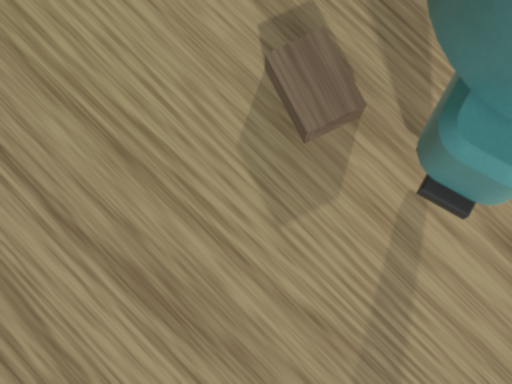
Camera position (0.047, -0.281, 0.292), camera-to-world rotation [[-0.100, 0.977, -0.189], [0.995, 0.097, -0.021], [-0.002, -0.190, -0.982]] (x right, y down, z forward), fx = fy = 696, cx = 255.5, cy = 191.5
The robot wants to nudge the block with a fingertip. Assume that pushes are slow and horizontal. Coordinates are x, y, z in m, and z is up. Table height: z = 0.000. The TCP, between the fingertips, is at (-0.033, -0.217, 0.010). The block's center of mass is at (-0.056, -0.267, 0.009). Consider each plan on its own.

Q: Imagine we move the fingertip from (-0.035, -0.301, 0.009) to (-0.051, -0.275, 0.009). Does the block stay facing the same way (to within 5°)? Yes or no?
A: Yes

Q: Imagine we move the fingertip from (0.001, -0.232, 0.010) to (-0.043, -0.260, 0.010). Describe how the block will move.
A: It slides along with almost no turn.

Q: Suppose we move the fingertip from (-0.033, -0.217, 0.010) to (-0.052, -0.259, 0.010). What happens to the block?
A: It slides along with almost no turn.

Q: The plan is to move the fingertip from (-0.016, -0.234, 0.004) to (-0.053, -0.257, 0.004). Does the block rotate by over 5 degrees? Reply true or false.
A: true

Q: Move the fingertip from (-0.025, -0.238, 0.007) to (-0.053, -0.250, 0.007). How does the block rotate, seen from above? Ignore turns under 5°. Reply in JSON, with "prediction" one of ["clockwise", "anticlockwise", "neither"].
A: {"prediction": "anticlockwise"}

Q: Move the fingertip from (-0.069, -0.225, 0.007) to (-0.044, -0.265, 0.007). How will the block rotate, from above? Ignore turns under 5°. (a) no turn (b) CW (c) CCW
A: b
